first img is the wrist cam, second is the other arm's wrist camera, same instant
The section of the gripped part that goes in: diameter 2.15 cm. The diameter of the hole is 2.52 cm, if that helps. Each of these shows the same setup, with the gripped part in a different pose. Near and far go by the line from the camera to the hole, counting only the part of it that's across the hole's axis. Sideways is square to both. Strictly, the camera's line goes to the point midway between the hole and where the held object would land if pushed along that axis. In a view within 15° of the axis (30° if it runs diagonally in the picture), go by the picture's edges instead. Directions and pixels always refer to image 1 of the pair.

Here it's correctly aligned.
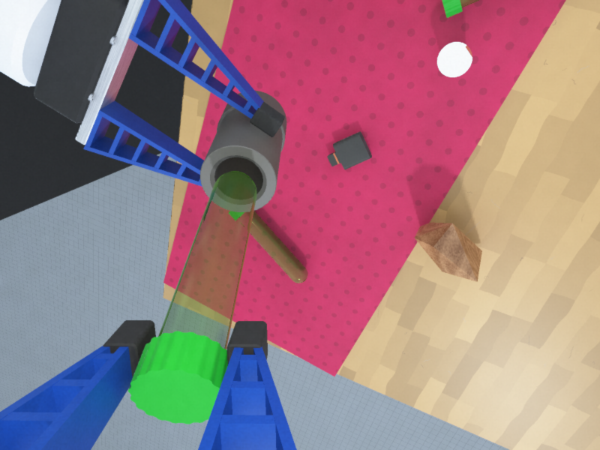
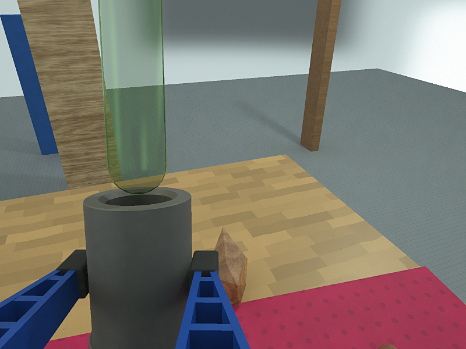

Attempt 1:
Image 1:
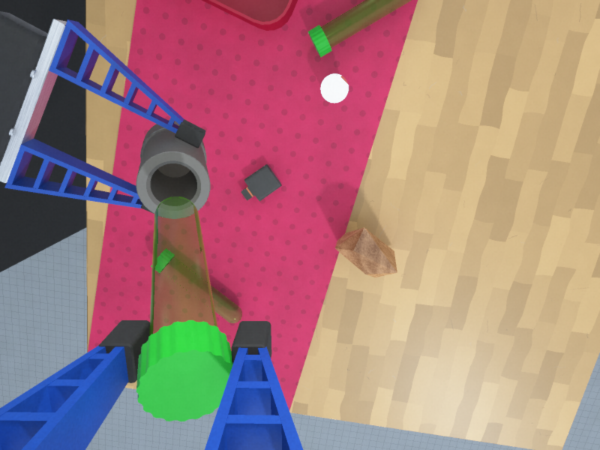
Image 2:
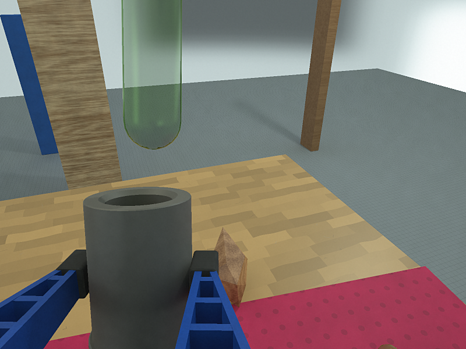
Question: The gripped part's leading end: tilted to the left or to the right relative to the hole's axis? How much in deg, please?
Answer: Left, 1 degree
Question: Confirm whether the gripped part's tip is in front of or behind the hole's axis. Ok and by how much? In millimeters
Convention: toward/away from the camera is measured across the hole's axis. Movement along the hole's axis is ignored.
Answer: Behind, 6.0 mm
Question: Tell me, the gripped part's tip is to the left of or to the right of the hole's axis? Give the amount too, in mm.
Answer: Right, 1.1 mm
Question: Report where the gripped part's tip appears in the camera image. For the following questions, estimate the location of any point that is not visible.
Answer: (176, 209)

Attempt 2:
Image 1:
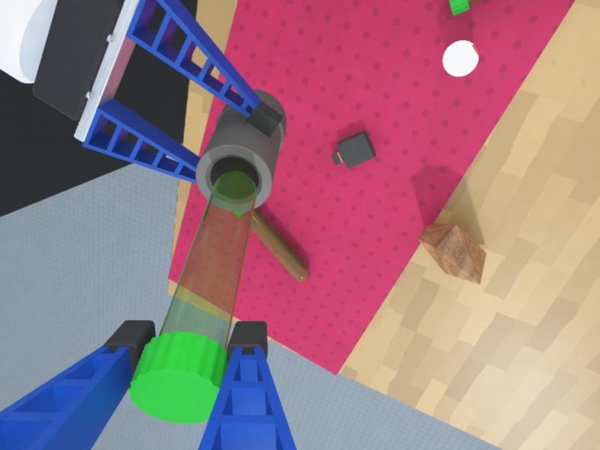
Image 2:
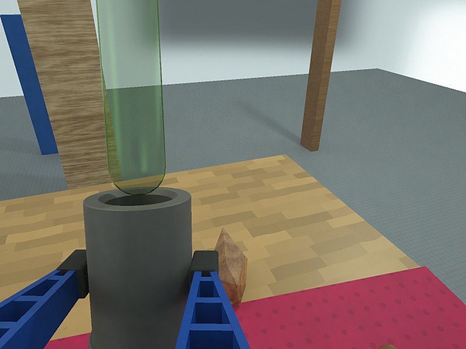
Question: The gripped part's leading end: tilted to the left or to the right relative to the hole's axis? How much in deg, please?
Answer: Left, 1 degree
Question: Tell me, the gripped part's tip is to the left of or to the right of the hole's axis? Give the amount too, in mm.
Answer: Right, 2.3 mm
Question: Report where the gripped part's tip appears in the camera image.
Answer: (238, 182)

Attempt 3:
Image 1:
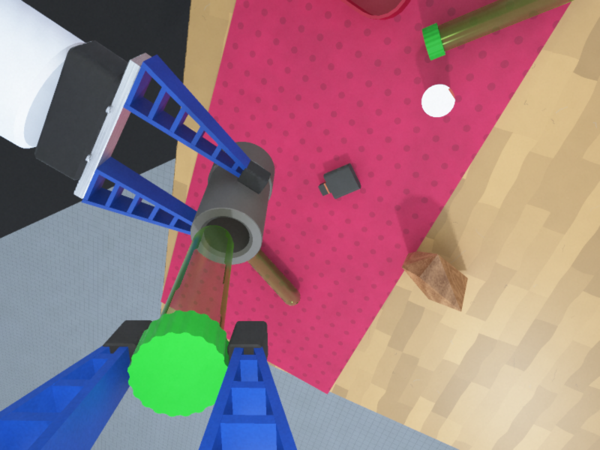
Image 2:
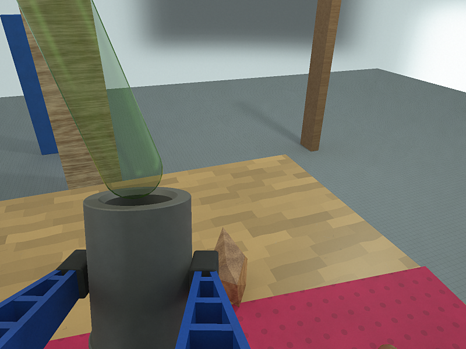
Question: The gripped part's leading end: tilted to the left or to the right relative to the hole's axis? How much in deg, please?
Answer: Left, 1 degree
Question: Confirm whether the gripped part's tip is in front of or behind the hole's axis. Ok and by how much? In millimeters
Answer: Behind, 2.0 mm
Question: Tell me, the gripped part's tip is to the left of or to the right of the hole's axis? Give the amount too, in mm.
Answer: Left, 5.8 mm
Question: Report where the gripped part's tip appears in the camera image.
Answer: (214, 239)

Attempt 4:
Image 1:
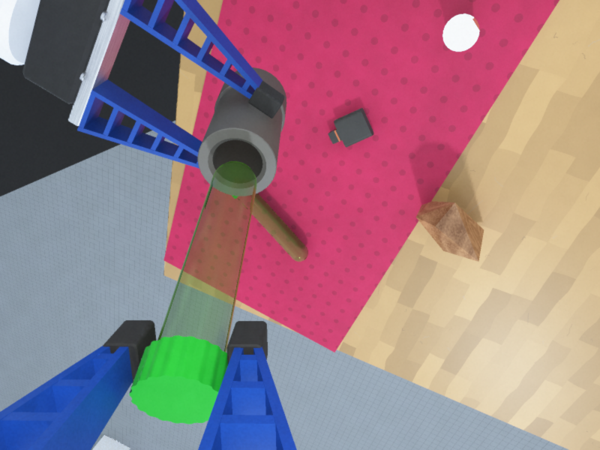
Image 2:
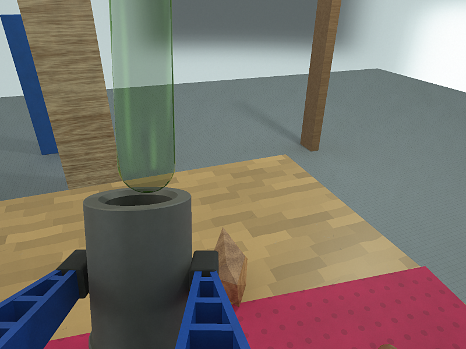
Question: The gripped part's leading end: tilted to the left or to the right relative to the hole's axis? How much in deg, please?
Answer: 0 degrees
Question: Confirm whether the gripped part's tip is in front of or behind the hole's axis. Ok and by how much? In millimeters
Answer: Behind, 3.3 mm
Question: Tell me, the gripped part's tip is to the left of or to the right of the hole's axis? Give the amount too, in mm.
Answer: Right, 1.1 mm
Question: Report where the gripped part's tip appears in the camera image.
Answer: (237, 171)

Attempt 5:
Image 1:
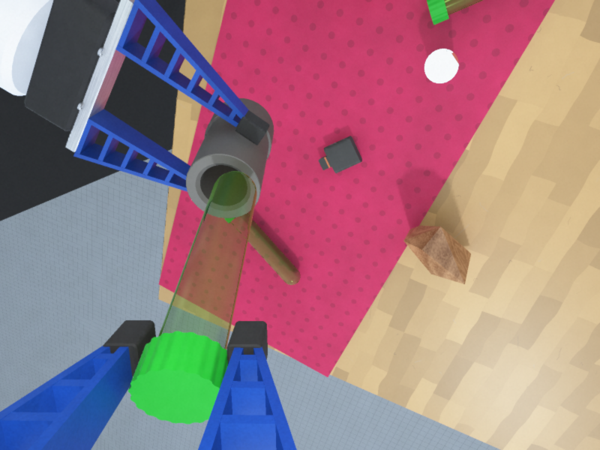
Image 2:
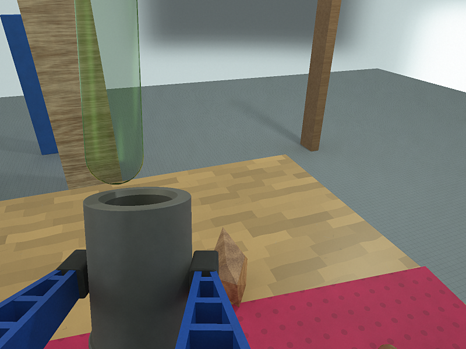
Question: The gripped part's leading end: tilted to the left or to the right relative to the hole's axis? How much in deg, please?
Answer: 0 degrees
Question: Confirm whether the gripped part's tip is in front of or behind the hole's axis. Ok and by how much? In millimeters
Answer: In front, 8.7 mm
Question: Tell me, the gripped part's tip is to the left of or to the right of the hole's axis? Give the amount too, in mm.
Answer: Right, 6.4 mm
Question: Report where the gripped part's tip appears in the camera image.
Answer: (238, 182)
